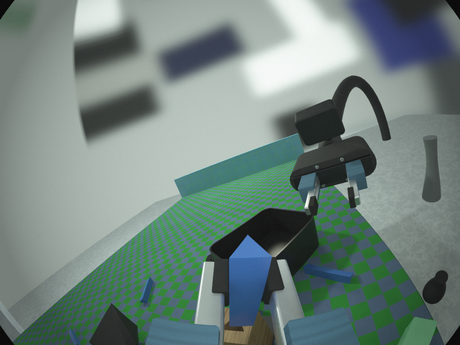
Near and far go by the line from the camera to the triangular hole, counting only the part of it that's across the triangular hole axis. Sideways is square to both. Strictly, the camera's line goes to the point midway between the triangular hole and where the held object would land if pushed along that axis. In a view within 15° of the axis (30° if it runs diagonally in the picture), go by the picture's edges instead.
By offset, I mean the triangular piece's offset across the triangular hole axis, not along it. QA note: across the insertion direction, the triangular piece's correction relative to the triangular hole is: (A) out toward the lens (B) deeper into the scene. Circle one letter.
B
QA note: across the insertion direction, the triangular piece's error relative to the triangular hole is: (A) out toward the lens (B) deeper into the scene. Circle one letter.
A
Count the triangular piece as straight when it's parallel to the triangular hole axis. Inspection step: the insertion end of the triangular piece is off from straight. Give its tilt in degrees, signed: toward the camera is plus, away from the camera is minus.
-19°
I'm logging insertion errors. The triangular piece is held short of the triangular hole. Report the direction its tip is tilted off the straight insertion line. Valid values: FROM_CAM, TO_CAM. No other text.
FROM_CAM
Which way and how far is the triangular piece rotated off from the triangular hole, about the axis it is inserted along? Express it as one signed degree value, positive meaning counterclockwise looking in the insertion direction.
+16°
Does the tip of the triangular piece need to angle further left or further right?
Further right
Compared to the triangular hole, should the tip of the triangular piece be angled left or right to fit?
Right.
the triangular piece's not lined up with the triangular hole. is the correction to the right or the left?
to the left
